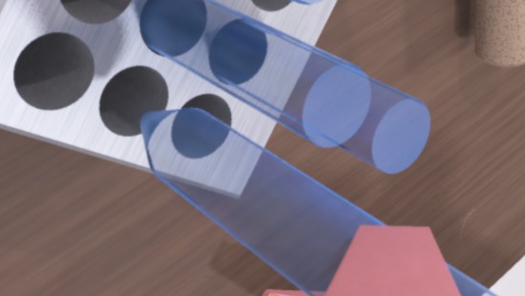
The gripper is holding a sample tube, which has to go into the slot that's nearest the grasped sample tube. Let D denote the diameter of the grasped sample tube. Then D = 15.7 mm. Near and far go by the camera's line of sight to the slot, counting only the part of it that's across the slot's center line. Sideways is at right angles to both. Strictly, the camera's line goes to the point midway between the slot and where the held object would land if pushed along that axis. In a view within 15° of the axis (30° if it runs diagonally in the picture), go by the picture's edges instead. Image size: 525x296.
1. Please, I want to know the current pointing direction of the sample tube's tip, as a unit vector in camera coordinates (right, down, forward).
[-0.67, -0.35, 0.65]

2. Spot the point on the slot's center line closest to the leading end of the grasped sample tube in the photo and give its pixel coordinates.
(169, 125)

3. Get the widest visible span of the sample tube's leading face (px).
19 px

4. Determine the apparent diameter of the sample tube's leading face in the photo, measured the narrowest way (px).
16 px

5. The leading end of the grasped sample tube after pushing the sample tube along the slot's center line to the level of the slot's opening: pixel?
(114, 97)

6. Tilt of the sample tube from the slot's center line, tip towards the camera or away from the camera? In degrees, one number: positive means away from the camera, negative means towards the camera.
0

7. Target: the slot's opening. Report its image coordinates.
(134, 101)

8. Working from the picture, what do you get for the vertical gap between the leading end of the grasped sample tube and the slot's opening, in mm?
15.0 mm

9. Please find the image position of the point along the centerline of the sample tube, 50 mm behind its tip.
(296, 224)

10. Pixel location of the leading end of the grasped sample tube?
(148, 120)

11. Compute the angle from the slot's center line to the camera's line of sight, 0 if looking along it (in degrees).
34°

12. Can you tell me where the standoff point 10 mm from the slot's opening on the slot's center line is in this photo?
(157, 116)

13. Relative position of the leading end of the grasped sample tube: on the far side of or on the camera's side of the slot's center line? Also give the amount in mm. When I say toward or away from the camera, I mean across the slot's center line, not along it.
camera's side, 4.8 mm

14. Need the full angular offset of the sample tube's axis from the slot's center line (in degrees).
0°
